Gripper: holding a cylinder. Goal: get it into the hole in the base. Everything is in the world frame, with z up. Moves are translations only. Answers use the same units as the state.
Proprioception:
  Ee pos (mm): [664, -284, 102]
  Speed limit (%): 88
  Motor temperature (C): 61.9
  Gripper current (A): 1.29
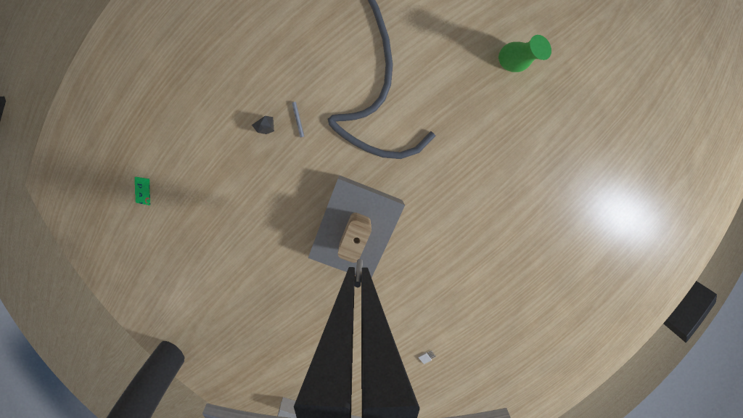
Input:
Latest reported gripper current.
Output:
1.29 A
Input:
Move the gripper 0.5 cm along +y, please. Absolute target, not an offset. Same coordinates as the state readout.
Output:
[664, -279, 102]
